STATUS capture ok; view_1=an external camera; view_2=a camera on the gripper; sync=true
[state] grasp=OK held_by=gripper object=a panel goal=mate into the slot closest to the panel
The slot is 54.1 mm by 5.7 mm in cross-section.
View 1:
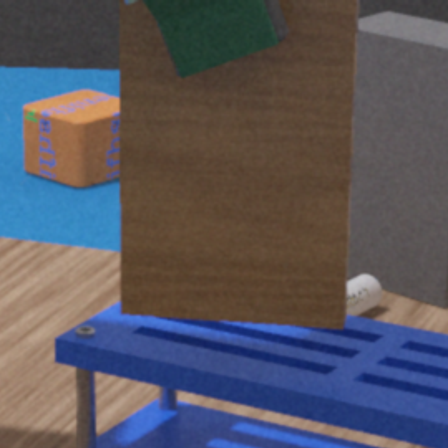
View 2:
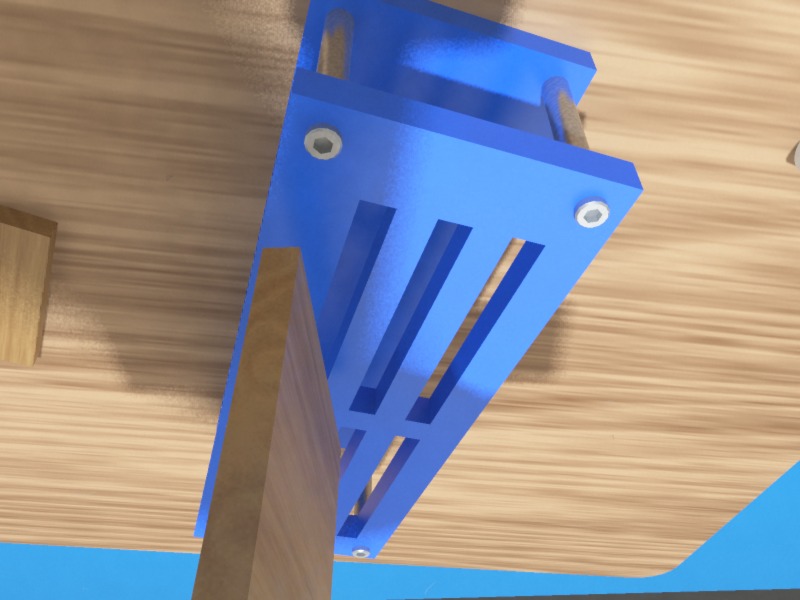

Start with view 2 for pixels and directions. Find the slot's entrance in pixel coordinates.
[335, 319]

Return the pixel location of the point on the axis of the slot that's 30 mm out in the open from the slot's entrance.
[321, 476]

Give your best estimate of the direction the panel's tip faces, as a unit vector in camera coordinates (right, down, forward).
[0.00, -0.73, 0.68]

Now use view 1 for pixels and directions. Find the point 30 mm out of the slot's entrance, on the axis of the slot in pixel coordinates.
[234, 232]

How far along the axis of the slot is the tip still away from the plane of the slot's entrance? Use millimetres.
9 mm

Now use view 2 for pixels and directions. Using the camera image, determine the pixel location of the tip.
[308, 364]

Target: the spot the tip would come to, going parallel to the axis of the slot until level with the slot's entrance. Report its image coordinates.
[313, 321]

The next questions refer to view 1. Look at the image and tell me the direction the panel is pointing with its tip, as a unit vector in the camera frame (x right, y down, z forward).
[0.05, 0.91, 0.40]

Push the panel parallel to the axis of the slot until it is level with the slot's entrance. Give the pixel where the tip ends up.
[231, 355]

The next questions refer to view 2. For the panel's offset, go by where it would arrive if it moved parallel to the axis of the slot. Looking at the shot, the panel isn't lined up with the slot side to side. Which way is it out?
Left

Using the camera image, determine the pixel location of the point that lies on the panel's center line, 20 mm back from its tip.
[296, 475]

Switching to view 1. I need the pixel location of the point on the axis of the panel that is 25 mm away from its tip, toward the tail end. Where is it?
[233, 219]

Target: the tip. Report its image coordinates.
[231, 318]

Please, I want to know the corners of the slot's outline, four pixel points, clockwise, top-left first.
[130, 332], [142, 325], [338, 367], [327, 374]

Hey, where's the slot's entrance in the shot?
[231, 349]

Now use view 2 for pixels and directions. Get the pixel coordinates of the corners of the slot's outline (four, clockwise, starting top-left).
[359, 199], [396, 208], [317, 404], [290, 400]

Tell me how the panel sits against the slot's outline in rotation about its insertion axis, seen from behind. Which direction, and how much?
Counterclockwise, 20 degrees

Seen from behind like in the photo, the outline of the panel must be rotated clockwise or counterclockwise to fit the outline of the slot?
clockwise

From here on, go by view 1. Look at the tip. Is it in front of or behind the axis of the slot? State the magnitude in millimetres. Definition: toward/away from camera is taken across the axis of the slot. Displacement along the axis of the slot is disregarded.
4 mm in front
